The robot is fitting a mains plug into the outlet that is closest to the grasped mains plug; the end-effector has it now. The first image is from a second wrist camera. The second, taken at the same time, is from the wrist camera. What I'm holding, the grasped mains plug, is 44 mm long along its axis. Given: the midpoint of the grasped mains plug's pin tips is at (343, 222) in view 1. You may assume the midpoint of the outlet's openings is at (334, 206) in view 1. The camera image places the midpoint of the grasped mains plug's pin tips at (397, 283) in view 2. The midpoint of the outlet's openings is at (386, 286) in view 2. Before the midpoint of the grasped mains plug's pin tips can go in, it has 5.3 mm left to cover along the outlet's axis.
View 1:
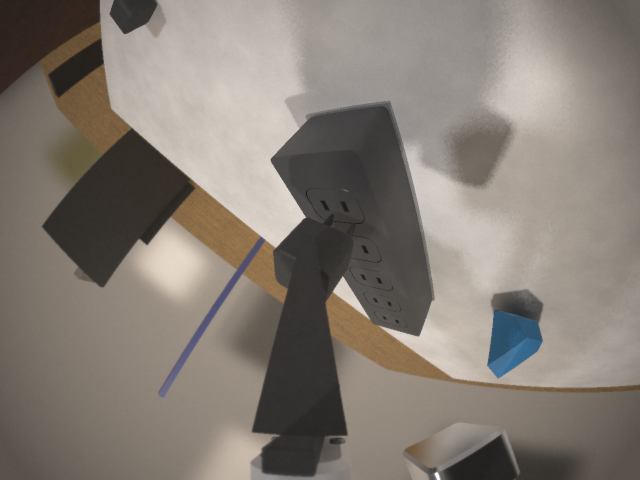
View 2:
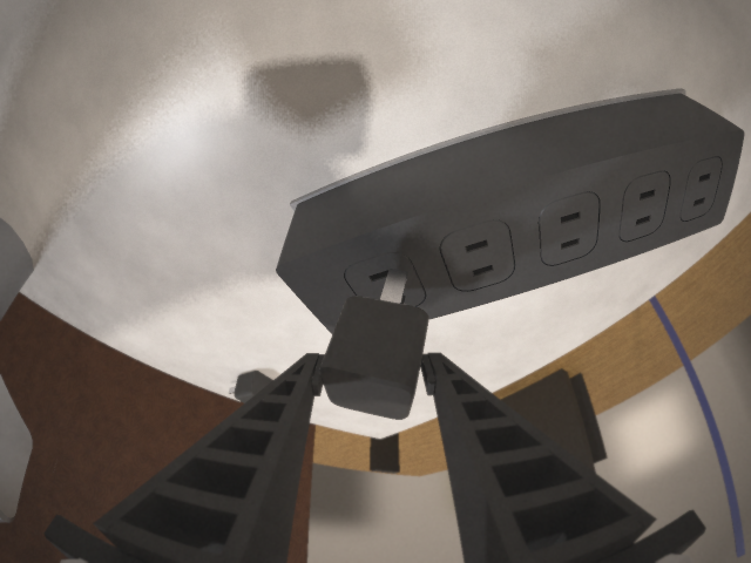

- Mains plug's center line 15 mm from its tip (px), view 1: (329, 239)
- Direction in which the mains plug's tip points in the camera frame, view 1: [0.49, -0.60, 0.64]
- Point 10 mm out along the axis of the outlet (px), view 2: (387, 307)
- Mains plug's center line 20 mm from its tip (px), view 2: (385, 329)
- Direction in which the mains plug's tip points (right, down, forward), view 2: [0.24, -0.72, 0.65]
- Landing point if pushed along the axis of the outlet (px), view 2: (397, 272)
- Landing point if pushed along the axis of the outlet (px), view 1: (347, 215)
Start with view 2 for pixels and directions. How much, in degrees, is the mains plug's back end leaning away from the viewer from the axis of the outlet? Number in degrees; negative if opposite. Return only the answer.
1
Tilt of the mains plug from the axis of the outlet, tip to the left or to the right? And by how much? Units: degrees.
Right, 14 degrees
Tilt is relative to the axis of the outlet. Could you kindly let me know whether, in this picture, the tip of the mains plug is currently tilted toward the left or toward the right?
The tip is tilted toward the right.
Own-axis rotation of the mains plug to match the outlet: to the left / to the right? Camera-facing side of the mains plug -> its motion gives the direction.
Left
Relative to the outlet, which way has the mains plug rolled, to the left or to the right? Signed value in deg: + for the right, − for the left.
23
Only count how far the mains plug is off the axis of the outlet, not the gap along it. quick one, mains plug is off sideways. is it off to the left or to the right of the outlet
to the right
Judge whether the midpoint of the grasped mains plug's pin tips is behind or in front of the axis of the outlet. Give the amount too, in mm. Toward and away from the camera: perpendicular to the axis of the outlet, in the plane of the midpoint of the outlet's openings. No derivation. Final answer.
In front, 7.2 mm
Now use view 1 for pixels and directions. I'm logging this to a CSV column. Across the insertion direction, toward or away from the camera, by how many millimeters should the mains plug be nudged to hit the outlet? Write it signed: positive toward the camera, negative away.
1.1
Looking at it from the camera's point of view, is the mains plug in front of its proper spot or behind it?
behind
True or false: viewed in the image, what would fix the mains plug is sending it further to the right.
False
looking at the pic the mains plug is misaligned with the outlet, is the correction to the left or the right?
to the left
